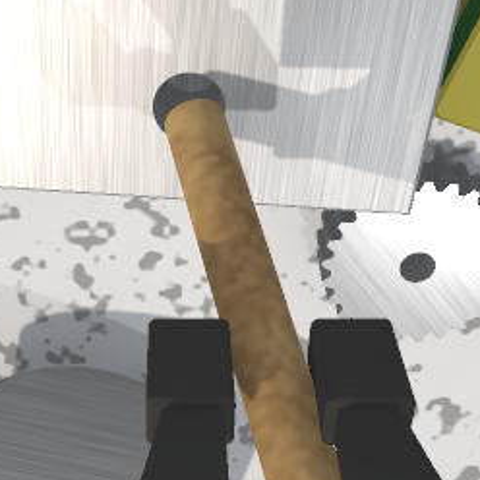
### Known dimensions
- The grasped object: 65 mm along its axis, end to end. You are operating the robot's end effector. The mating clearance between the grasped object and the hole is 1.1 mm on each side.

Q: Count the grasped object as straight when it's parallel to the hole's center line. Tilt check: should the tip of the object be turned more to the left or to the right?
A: right
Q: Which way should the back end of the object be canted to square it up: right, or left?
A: It should be canted left.
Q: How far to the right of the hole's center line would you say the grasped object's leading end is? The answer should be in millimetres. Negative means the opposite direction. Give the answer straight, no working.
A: 0.5
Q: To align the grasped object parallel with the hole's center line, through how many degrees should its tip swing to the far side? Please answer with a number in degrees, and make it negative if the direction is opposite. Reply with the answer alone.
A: 24
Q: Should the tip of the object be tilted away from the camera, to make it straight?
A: Yes
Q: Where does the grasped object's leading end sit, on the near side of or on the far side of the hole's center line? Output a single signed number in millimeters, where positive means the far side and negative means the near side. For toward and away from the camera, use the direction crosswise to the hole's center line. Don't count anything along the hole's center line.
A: -0.5
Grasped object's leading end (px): (192, 115)
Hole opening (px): (189, 107)
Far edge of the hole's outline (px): (187, 141)
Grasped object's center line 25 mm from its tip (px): (233, 249)
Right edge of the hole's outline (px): (225, 109)
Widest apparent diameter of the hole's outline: 73 px
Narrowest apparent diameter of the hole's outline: 69 px
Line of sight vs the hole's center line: 23°
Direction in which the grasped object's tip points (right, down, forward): [-0.22, -0.85, 0.48]
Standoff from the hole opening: 3.8 mm
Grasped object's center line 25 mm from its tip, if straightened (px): (189, 193)
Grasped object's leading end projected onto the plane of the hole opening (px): (192, 104)
